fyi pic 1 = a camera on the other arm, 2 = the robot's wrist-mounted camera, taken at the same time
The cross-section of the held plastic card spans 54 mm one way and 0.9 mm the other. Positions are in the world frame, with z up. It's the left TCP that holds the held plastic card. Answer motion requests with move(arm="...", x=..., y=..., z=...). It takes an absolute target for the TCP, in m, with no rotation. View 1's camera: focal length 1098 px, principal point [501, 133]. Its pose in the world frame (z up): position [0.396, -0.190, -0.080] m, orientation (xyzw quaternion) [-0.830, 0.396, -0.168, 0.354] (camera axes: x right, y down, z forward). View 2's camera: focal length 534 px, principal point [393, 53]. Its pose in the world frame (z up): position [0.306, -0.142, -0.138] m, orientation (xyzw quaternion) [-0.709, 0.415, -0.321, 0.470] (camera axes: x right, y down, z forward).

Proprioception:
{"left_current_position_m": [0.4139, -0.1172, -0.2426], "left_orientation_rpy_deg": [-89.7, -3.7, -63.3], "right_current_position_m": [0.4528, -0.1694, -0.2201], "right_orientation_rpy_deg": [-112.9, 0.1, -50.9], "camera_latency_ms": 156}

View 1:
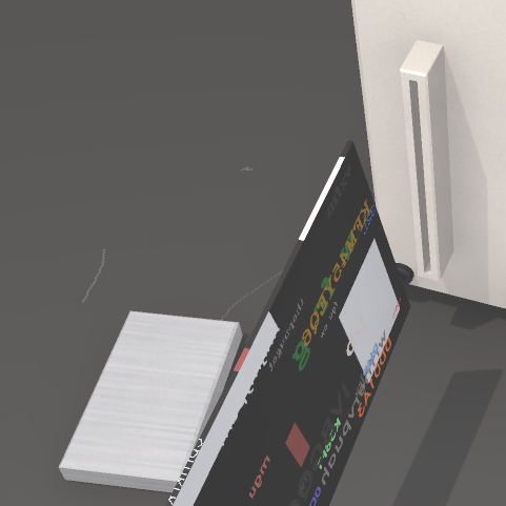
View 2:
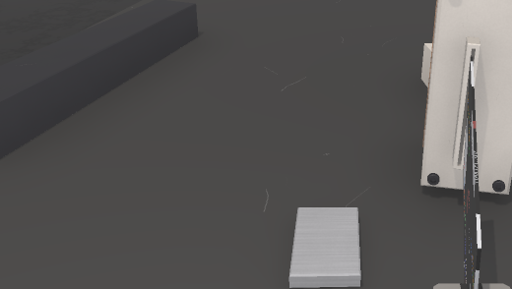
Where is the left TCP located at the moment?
[0.4139, -0.1172, -0.2426]

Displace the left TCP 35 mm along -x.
move(arm="left", x=0.3789, y=-0.1172, z=-0.2426)

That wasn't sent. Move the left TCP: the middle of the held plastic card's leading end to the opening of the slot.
move(arm="left", x=0.4302, y=-0.1114, z=-0.2479)
